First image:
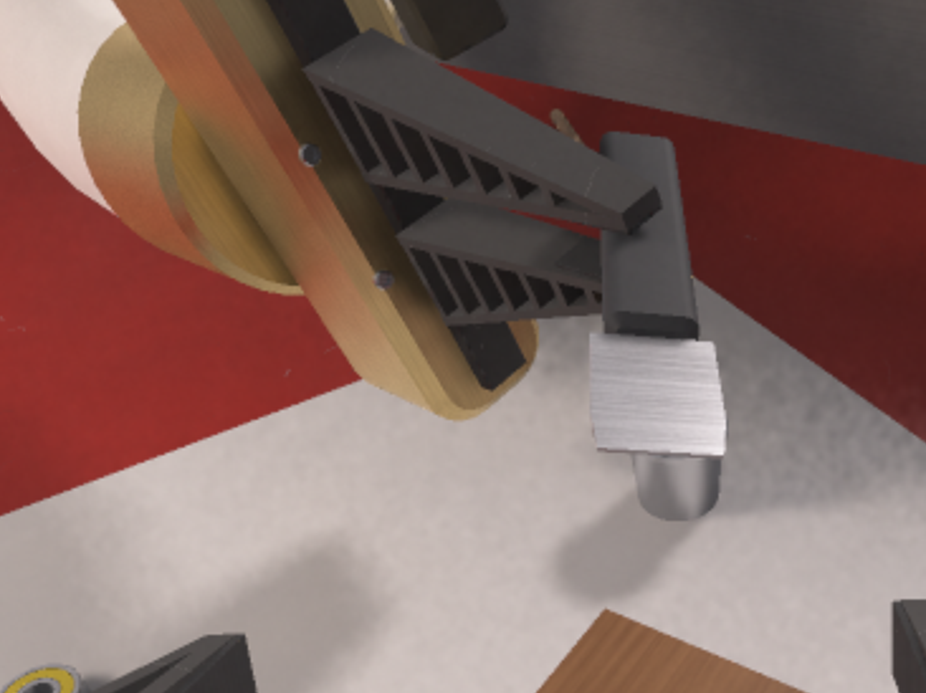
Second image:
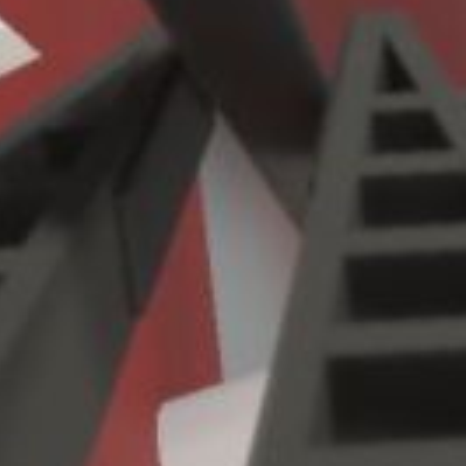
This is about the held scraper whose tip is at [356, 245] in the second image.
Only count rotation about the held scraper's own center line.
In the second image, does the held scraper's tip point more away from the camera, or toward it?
Away
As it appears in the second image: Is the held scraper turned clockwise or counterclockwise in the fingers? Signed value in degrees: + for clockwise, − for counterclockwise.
-24.3
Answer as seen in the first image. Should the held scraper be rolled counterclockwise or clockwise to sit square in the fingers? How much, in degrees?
Counterclockwise, 24.3°
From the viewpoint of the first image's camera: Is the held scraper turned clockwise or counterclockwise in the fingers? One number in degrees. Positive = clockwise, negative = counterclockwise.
24.3
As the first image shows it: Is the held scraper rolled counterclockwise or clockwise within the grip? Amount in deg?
Clockwise, 24.3°
